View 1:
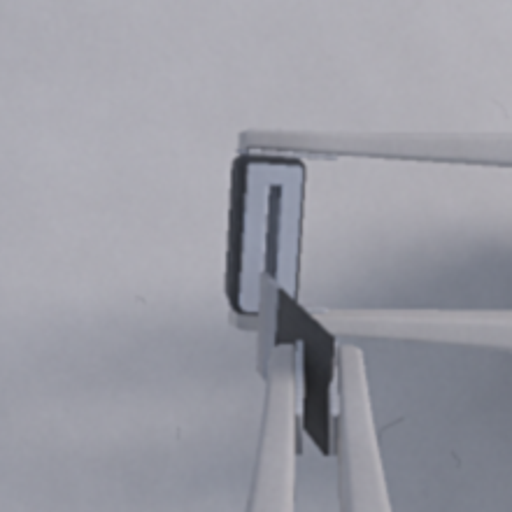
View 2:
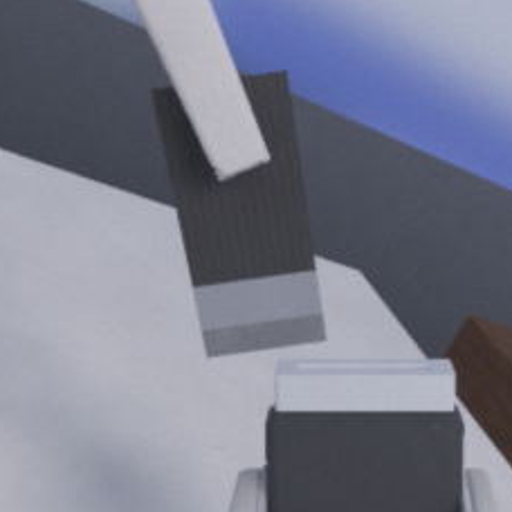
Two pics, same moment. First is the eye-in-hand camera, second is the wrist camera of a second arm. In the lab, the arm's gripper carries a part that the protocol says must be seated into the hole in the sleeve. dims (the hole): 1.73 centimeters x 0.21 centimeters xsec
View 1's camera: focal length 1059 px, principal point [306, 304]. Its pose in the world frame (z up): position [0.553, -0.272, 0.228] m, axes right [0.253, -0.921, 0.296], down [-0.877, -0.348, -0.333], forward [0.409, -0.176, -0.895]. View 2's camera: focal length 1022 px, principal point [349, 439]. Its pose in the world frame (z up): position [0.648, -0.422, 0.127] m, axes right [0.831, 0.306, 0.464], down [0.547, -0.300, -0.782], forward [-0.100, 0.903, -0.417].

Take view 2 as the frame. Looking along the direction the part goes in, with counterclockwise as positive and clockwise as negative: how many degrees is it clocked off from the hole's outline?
3°
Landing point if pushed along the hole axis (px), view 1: [260, 319]
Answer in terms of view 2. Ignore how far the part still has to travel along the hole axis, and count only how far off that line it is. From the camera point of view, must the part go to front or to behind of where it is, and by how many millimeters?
To front, 1.6 mm
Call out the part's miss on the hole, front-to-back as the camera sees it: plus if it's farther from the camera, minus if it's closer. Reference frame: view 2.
+1.6 mm
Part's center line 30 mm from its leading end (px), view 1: [318, 385]
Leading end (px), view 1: [261, 322]
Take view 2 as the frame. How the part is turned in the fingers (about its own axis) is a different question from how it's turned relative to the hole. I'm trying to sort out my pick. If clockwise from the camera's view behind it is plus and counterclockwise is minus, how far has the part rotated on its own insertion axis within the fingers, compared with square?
2°
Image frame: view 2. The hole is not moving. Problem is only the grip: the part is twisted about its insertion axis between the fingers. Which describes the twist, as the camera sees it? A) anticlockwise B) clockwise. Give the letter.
B
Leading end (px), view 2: [266, 348]
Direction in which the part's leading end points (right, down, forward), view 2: [0.13, 0.87, 0.47]
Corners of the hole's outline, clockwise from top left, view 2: [300, 364], [428, 364], [429, 368], [299, 368]
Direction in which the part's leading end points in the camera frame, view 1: [-0.29, -0.27, 0.92]
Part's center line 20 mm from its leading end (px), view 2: [240, 202]
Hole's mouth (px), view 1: [272, 239]
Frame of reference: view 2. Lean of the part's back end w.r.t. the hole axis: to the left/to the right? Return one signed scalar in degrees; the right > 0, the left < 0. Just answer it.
-8
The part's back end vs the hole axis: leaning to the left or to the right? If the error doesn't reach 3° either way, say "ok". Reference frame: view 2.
Left
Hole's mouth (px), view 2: [364, 366]
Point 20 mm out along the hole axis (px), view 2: [365, 215]
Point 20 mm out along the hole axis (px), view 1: [286, 250]
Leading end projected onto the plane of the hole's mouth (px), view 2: [267, 364]
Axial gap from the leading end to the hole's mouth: 2.3 mm
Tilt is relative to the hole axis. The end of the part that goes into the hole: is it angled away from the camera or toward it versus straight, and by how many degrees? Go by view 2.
Away from the camera, 10°
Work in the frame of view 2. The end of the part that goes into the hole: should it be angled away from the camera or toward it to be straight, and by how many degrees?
Toward the camera, 10°
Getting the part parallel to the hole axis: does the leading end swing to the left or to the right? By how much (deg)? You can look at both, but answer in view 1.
Right, 10°
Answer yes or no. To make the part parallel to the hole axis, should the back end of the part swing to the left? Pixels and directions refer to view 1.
Yes
